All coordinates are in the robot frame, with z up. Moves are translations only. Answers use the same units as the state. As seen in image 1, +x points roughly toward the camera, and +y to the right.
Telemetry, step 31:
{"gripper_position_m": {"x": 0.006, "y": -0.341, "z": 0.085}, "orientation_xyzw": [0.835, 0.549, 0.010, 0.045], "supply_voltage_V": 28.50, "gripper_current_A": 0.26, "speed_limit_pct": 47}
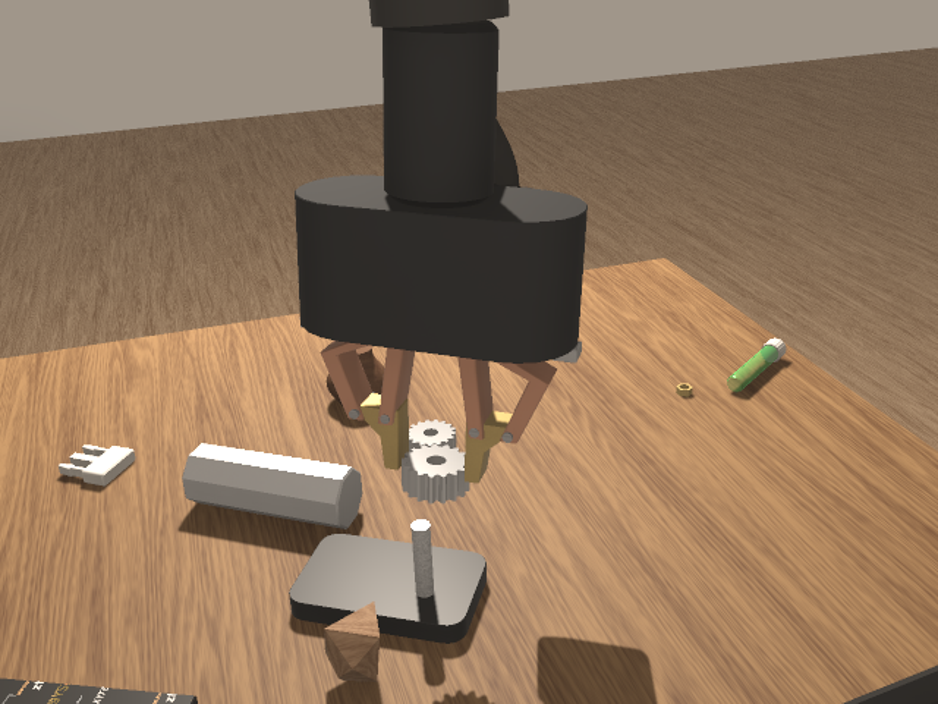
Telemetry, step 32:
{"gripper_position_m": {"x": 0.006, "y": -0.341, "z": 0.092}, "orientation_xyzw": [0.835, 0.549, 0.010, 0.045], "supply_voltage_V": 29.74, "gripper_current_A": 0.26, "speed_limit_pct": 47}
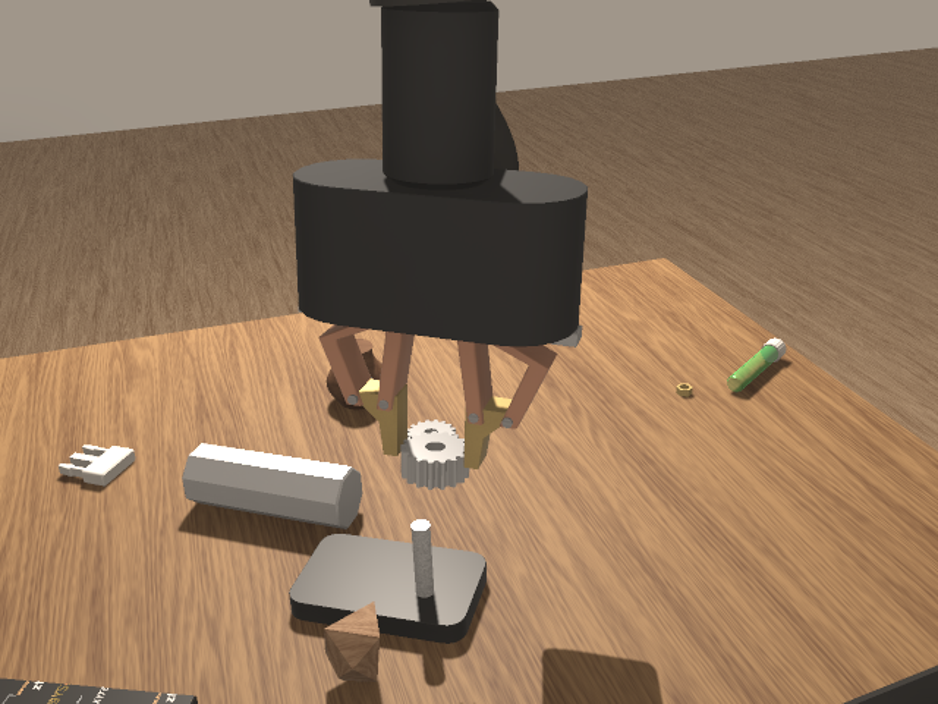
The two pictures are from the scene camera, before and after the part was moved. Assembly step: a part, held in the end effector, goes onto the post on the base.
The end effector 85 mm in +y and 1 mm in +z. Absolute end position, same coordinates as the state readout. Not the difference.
{"x": 0.006, "y": -0.256, "z": 0.093}

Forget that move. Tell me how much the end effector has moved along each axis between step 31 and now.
{"x": 0.000, "y": 0.000, "z": 0.007}
